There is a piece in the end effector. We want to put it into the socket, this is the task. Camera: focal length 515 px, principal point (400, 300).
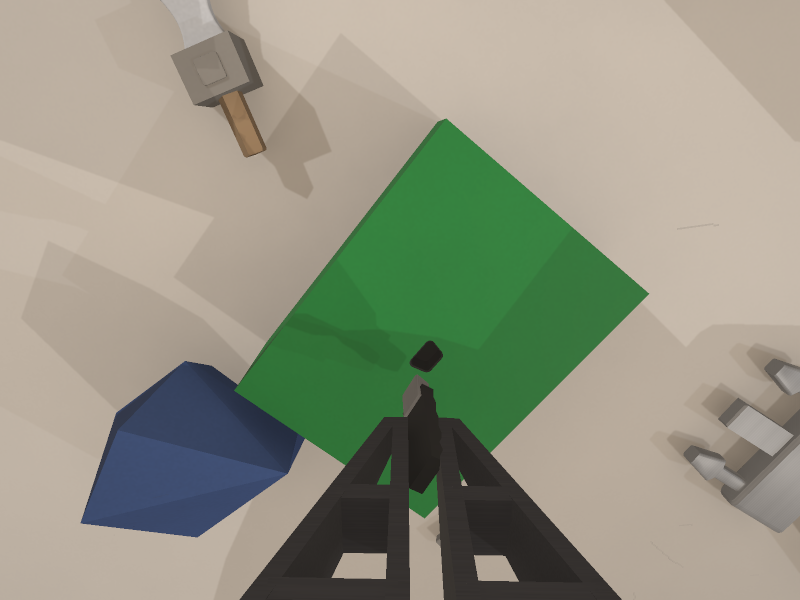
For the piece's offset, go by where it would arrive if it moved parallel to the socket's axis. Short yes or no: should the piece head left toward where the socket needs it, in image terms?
No
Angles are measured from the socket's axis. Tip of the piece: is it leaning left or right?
Left.
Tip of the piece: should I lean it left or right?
Right.
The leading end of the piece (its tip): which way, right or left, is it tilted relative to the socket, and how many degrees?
Left, 2°
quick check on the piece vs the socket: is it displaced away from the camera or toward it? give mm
away from the camera, 4 mm
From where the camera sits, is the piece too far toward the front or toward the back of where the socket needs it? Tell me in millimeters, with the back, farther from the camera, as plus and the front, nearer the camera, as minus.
+4 mm
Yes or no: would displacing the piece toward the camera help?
Yes
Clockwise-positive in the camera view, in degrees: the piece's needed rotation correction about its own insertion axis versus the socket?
9°
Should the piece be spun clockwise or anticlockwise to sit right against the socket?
clockwise
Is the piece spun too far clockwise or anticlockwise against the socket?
anticlockwise
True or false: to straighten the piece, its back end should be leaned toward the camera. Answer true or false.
true
